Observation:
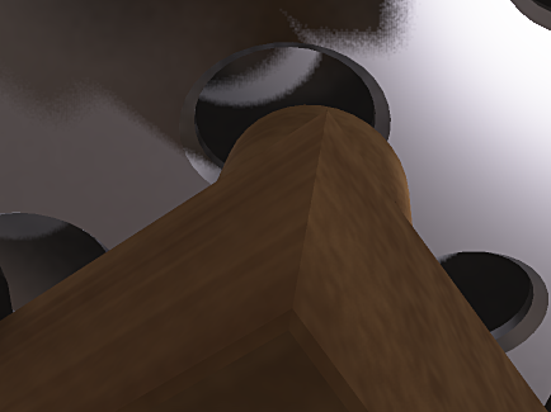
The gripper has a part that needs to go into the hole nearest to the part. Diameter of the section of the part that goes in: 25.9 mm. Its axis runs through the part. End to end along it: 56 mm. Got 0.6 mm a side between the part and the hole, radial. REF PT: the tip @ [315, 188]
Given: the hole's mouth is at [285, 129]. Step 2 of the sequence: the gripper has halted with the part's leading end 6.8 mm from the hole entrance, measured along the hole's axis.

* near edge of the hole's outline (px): [280, 54]
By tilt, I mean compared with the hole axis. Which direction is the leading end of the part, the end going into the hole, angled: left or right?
right
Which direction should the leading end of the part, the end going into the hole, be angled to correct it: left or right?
left
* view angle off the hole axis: 43.0°
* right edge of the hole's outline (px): [377, 124]
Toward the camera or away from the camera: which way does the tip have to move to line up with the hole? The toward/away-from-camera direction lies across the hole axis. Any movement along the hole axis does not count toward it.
toward
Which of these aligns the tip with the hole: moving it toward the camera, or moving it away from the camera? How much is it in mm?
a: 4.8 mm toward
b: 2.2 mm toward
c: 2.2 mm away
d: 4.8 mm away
a
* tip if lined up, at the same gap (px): [286, 165]
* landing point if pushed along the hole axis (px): [312, 152]
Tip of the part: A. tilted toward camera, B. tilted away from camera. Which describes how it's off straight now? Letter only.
B
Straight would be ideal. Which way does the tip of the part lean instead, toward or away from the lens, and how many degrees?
Away from the lens, 17.8°
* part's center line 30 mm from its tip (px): [284, 366]
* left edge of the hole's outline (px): [193, 135]
